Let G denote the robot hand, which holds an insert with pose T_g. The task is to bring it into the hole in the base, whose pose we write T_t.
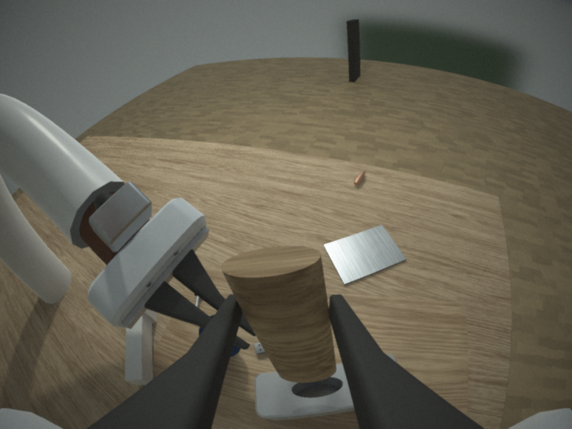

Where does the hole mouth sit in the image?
(317, 387)
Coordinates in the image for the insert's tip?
(307, 371)
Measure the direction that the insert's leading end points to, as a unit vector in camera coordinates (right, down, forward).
[0.20, 0.81, 0.56]
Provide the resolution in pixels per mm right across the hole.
1.3
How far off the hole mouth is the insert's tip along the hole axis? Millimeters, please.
Unclear when looking along the axis: about 14 to 37 mm. A look from the side would settle it.
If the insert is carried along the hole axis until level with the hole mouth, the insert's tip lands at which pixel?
(309, 379)
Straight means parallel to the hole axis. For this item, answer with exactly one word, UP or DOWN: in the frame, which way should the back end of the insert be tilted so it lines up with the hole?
DOWN
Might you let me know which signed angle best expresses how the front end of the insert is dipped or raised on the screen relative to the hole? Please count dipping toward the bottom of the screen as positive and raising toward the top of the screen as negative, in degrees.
+11°
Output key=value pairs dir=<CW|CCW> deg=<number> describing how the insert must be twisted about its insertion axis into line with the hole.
dir=CCW deg=5
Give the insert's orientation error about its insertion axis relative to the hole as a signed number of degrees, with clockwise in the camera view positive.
5°
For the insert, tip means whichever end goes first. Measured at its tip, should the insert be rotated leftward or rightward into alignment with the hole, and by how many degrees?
Leftward, 4°
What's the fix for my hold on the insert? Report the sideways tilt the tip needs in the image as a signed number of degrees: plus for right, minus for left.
-4°
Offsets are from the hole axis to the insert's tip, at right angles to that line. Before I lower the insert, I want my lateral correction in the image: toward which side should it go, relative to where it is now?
The right.
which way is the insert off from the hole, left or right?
left
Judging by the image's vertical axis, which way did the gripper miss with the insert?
Up
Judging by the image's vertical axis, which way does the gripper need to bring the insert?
Down
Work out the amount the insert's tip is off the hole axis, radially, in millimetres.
8.7 mm
